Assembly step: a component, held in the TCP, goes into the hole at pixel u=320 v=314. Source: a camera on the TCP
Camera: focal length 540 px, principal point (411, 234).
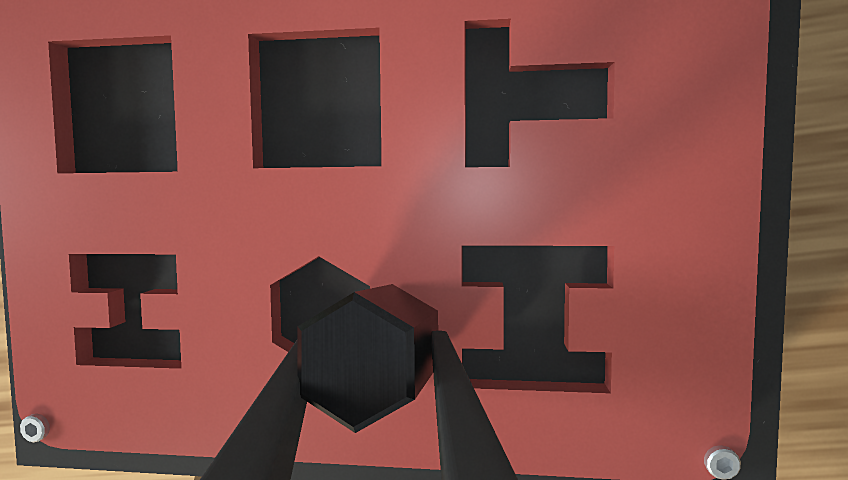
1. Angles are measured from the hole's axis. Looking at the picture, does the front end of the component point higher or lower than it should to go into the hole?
lower

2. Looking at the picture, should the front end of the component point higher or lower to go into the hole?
higher

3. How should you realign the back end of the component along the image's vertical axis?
Tilt it down

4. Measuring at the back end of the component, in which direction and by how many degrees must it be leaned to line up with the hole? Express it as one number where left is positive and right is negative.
-3°

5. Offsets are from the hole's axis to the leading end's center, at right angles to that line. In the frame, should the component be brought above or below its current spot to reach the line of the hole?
Above

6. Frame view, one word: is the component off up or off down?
down

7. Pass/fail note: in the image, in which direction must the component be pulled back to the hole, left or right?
Left

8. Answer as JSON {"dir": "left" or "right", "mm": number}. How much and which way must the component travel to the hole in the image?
{"dir": "left", "mm": 17.2}

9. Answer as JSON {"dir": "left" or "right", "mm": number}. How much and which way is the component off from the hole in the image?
{"dir": "right", "mm": 17.2}
